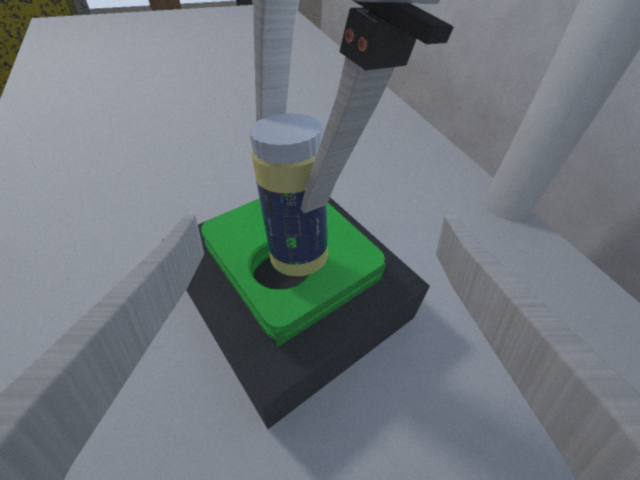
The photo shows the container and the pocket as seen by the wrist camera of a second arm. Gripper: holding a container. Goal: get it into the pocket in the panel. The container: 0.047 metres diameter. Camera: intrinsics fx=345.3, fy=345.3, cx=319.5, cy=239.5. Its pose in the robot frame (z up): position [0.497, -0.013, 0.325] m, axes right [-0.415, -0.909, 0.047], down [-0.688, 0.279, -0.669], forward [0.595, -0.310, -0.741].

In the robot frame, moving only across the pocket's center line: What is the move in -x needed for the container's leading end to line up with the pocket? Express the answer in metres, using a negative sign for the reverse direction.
-0.0102
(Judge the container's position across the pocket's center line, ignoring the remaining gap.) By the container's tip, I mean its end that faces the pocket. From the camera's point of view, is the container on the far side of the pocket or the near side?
The near side
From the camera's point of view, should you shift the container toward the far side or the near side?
The far side
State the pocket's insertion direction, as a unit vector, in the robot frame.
[0.00, 0.00, -1.00]
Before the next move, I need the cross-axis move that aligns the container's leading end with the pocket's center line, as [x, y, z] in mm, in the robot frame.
[10.2, 13.1, 0.0]
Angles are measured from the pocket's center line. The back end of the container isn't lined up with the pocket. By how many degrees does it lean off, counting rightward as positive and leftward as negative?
-4°
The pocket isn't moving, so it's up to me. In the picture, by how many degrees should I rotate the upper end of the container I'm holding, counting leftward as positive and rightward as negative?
-4°
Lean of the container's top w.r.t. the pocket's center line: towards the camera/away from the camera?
away
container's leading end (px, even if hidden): (299,256)
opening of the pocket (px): (280,263)
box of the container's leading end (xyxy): [273, 239, 325, 275]
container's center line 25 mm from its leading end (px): (297,233)
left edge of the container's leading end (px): (273,258)
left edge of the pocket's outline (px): (250,264)
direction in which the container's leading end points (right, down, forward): [0.03, 0.74, 0.67]
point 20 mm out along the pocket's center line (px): (279,248)
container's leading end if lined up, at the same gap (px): (280,252)
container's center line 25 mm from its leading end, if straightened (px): (299,235)
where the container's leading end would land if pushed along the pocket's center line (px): (299,267)
